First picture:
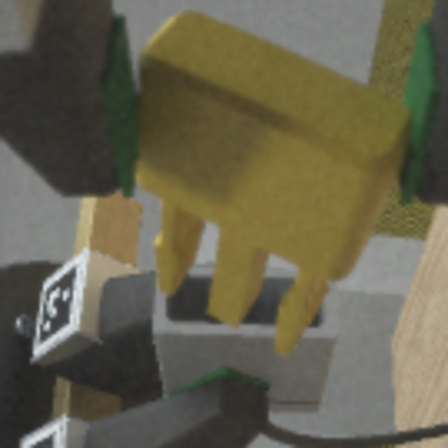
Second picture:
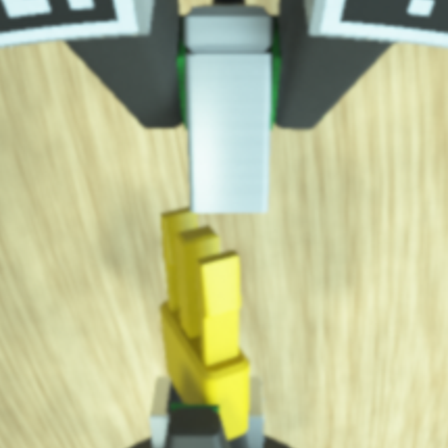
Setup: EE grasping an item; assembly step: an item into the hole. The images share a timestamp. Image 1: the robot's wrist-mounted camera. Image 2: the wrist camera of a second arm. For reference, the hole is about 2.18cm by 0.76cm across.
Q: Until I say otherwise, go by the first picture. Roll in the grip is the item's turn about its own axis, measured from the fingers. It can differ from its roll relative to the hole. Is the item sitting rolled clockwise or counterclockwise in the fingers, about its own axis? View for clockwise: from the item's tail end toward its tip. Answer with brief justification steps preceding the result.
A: Across its tip, its midline runs from (169, 271) to (299, 338)
Square in the fingers, that would run from (159, 299) to (307, 310)
So it's rolled about 26° clockwise
Answer: clockwise

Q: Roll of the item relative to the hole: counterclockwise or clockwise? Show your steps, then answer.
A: Across its tip, its midline runs from (169, 271) to (299, 338)
Matched to the hole, that would run from (159, 299) to (307, 310)
So it's rolled about 26° clockwise
Answer: clockwise

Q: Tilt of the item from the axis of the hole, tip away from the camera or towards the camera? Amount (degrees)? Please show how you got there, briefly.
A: If it were straight, the item would be seen about 30° from end-on
It's seen about 30° from end-on
Its tail end leans 30 - 30 = 0°
Answer: 0°

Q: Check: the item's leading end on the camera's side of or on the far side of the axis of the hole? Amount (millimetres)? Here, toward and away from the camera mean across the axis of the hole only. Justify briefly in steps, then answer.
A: The first picture: tip at (233, 304), hole at (246, 300)
The second picture: tip at (196, 232), hole at (229, 181)
Let g be the gap along the axis, d the offset away from the first picture's camera, and s the offset to the right in the first picture
s ≈ -1.6 mm
In the first picture it looks -0.5 mm out along the axis: 0.5 g + 0.87 d + 0.01 s = -0.5
In the second picture it looks 8.2 mm out along the axis: 0.94 g + 0.01 d - 0.34 s = 8.2
Solving: g = 8.2 mm, d = -5.3 mm
Answer: camera's side, 5.3 mm

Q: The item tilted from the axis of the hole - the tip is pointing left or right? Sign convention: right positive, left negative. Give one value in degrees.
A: -5
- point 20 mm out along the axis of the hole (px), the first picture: (249, 214)
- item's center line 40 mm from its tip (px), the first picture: (279, 79)
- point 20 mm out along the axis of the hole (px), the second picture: (229, 289)
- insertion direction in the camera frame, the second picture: [0.00, -0.84, -0.55]
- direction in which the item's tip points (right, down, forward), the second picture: [0.00, -0.78, -0.62]
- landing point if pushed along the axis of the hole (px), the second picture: (195, 185)
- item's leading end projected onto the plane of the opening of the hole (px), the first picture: (233, 334)
